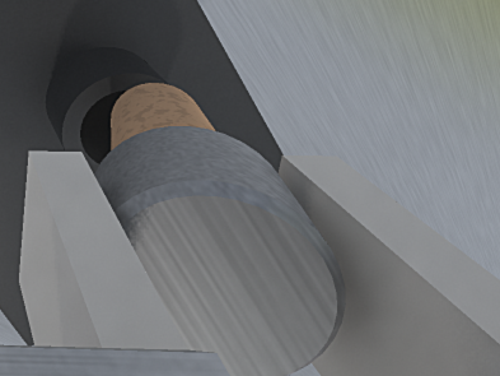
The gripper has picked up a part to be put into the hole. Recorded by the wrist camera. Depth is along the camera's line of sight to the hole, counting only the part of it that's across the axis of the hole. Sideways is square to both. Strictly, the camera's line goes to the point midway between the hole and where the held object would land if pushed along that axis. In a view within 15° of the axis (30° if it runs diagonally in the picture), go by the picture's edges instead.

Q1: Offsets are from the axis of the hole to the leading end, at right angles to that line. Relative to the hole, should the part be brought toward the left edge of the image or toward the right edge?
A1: It should be brought toward the left edge.

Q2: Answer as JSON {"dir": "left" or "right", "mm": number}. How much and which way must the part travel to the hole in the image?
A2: {"dir": "left", "mm": 4.8}

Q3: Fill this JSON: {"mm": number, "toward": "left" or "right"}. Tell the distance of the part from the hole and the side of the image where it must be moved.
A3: {"mm": 4.8, "toward": "left"}

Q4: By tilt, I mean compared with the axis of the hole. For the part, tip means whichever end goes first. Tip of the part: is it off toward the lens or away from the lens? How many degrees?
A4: Away from the lens, 15°

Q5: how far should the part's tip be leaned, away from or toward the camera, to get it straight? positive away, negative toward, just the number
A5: -15°

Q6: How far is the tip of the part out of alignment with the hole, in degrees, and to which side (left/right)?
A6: 10 degrees, right

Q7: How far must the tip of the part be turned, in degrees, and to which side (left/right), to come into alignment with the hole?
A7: 10 degrees, left

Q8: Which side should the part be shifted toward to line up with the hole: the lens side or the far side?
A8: the far side
